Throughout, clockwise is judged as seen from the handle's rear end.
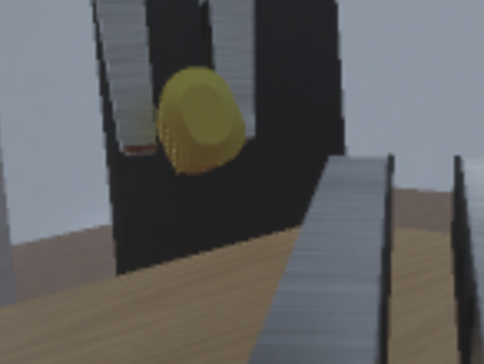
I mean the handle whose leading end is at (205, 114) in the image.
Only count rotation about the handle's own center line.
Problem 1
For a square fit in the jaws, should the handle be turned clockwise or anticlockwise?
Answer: Anticlockwise
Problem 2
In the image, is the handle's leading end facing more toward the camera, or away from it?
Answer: Toward
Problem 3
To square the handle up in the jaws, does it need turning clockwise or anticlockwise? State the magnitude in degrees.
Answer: Anticlockwise, 19°
